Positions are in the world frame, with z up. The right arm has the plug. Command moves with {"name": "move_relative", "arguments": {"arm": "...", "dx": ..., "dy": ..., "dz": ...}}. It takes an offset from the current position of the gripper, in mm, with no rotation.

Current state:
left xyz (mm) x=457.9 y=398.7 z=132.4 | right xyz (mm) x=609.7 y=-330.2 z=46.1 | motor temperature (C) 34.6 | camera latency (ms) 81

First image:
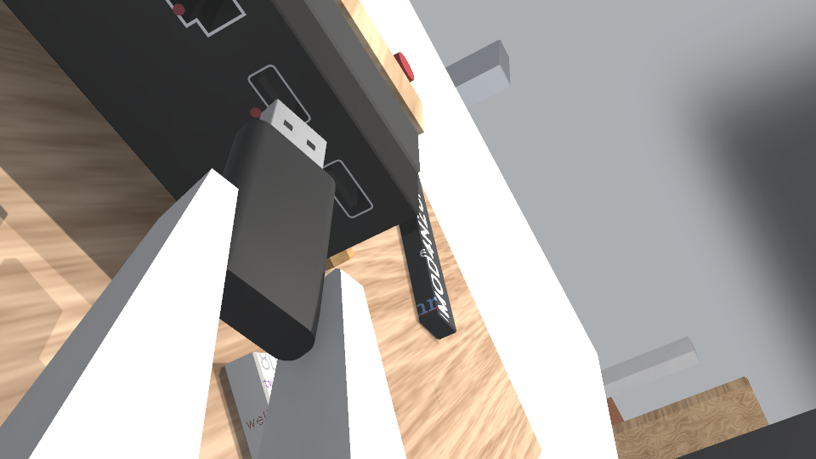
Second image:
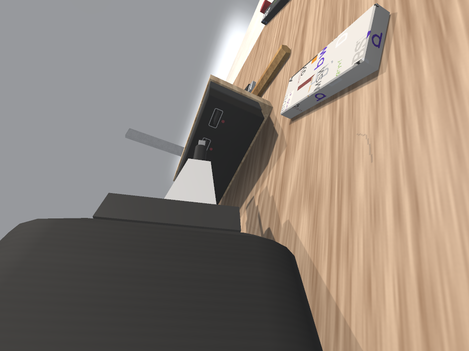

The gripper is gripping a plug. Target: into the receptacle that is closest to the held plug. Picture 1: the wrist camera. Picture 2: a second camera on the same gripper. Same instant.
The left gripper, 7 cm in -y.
{"name": "move_relative", "arguments": {"arm": "left", "dx": 0.0, "dy": -70.0, "dz": 0.0}}
